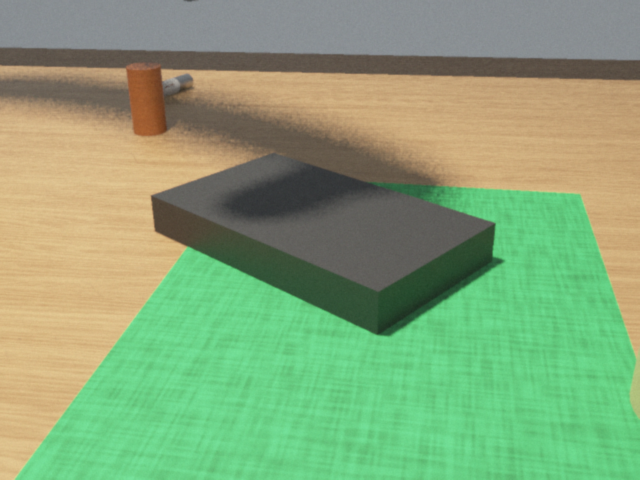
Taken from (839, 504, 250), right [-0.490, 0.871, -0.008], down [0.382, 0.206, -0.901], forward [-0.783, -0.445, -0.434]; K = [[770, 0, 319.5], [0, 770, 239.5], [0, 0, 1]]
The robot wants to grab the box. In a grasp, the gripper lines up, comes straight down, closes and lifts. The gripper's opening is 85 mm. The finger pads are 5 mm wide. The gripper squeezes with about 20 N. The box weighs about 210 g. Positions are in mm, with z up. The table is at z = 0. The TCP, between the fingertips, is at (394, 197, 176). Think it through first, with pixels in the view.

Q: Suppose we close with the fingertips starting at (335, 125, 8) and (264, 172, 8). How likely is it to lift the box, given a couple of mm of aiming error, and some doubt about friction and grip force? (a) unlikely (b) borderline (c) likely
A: Open fingertips: (227, 179) and (314, 163)
Their height above the table: 8 mm
Way in: clear.
Between the pads: nothing. They close 10 mm to the side of it.
Answer: a
